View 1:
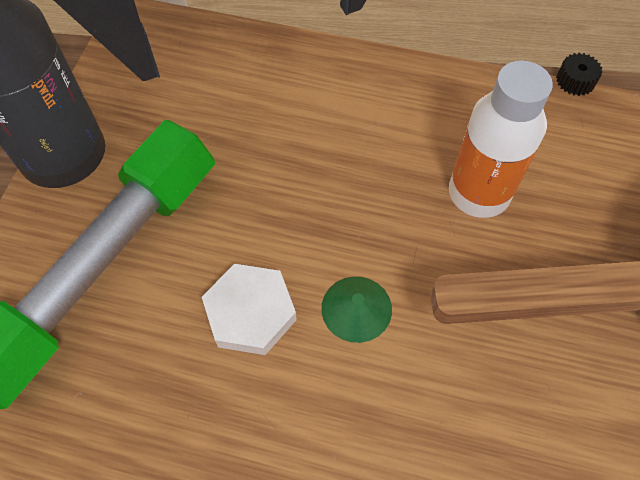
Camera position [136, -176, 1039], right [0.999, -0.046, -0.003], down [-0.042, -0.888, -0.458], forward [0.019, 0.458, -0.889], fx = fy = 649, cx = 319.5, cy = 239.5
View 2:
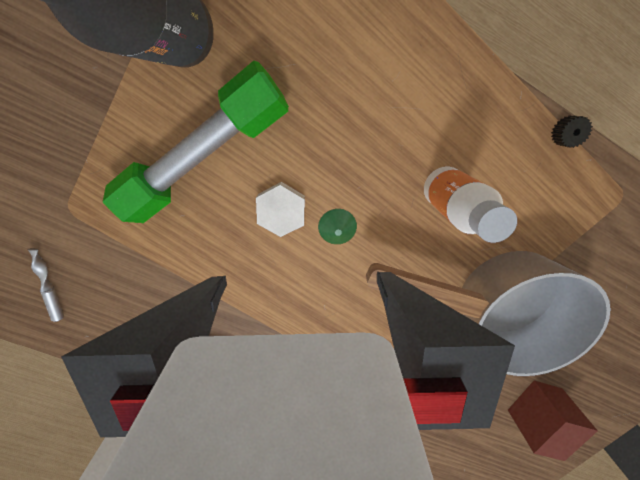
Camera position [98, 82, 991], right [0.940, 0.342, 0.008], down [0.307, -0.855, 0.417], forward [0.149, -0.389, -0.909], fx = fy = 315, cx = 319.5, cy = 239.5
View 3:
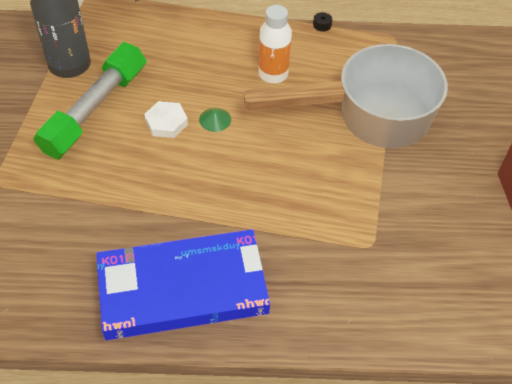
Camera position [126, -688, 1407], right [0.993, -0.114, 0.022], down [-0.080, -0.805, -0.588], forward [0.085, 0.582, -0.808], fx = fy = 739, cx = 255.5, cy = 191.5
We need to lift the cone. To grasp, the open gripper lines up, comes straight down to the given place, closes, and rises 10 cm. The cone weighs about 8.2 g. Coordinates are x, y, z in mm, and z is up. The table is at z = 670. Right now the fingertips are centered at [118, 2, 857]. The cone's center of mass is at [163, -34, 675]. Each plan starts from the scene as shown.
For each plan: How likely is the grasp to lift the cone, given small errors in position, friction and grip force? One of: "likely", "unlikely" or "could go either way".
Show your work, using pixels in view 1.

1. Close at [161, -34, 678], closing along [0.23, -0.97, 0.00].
Open fingertips: [335, 250] and [371, 361]
Their height above the table: 8 mm
Way in: clear.
The fingers overlap it by 8 mm from their tips.
They meet a corner or a slope.
That's too steep for friction to hold.
Answer: unlikely

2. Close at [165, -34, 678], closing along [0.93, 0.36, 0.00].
Open fingertips: [303, 328] and [415, 281]
Their height above the table: 8 mm
Way in: clear.
The fingers overlap it by 8 mm from their tips.
They meet a corner or a slope.
That's too steep for friction to hold.
Answer: unlikely
